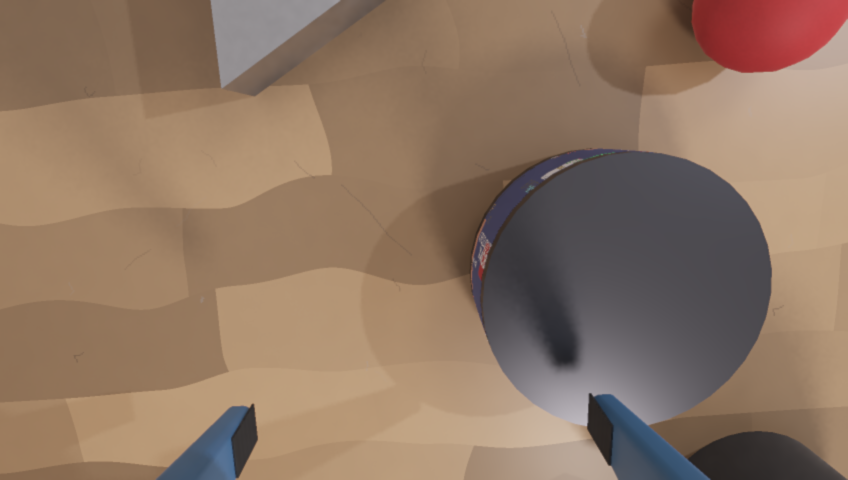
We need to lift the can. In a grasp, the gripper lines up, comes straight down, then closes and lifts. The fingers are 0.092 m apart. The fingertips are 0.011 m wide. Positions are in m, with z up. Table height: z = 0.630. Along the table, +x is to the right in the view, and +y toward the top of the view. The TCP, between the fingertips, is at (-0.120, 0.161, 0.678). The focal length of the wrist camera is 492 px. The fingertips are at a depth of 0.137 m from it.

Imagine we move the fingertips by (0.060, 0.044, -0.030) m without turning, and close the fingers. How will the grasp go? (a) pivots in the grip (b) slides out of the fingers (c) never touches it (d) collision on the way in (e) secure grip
e
